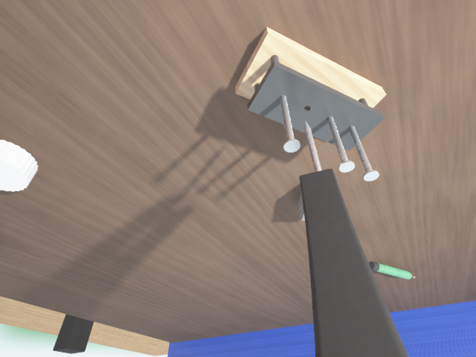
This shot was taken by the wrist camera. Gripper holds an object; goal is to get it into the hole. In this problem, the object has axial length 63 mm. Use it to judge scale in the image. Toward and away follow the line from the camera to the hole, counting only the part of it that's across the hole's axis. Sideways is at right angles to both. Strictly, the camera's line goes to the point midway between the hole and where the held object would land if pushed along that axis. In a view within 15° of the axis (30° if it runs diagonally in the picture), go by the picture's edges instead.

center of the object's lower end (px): (305, 121)
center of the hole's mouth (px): (307, 108)
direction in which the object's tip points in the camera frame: [-0.12, -0.90, 0.41]
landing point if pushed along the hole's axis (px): (302, 110)
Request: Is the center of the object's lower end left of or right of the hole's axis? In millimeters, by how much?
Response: left, 2.9 mm
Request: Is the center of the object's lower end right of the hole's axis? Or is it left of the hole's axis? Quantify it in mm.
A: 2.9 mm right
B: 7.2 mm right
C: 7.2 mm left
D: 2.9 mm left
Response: D
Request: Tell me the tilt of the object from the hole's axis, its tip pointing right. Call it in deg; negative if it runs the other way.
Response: 0
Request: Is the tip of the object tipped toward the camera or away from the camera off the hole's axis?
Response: toward
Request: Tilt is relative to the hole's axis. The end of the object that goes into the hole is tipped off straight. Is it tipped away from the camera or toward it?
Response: toward
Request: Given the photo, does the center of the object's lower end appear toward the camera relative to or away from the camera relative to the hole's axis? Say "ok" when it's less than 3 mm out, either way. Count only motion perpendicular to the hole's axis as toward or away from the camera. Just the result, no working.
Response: ok
